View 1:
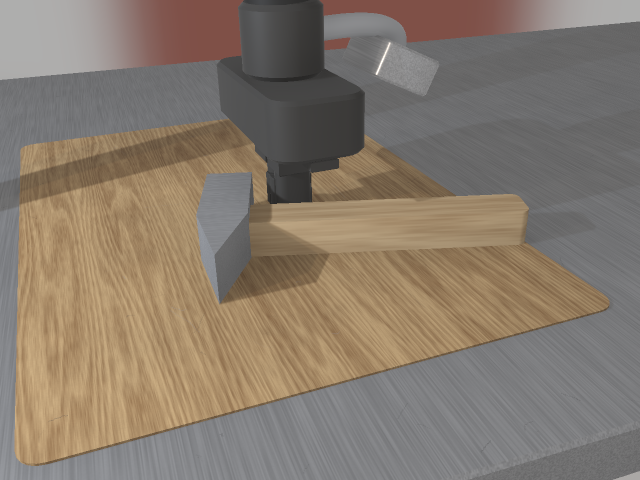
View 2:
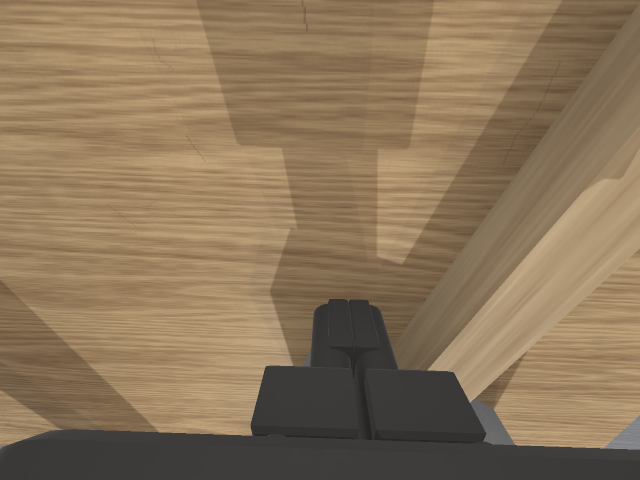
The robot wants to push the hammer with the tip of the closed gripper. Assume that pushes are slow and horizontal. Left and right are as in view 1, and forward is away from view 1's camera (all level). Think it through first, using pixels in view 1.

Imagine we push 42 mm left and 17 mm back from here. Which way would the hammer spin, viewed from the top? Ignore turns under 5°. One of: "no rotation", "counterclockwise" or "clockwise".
Center of mass: [240, 223]
Path: [289, 201] to [222, 214]
Looking along the push, its line passes 28 mm right of the center of mass.
Pushing on the right turns it counterclockwise.
Answer: counterclockwise
